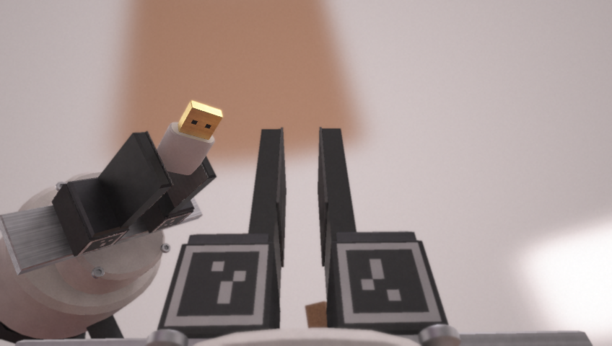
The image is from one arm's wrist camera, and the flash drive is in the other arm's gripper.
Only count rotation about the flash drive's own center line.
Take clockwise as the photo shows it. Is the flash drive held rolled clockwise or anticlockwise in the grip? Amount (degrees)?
27° clockwise
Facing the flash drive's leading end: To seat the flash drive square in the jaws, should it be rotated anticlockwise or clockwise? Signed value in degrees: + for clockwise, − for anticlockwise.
-27
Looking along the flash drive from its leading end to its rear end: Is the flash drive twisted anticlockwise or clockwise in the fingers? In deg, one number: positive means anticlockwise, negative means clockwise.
-27
